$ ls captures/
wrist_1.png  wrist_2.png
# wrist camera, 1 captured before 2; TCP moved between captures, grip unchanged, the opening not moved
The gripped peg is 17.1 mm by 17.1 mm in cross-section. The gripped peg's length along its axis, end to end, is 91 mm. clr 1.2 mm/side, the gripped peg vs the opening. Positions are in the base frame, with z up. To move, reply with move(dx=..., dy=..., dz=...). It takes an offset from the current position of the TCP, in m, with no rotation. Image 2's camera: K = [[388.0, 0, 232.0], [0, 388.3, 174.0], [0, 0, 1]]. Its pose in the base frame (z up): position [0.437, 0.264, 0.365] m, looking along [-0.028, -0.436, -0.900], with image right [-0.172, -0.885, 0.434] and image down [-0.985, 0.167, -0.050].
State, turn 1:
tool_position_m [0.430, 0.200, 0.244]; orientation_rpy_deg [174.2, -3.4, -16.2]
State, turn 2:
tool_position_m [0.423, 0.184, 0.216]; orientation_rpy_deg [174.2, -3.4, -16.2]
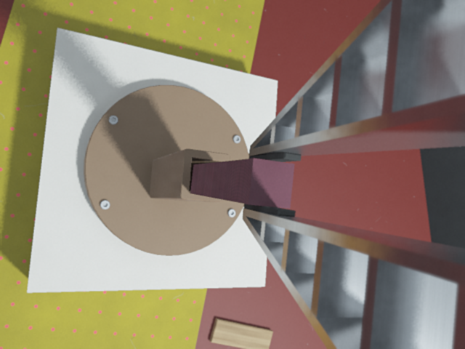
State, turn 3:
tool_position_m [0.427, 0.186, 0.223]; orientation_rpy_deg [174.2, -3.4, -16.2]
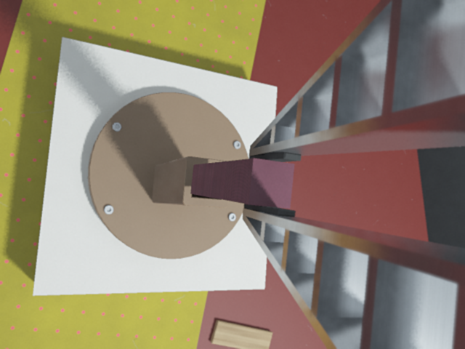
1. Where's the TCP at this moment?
[0.427, 0.186, 0.223]
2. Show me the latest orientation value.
[174.2, -3.4, -16.2]
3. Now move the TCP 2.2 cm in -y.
move(dx=0.000, dy=-0.022, dz=0.000)
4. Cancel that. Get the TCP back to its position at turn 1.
move(dx=0.003, dy=0.014, dz=0.021)
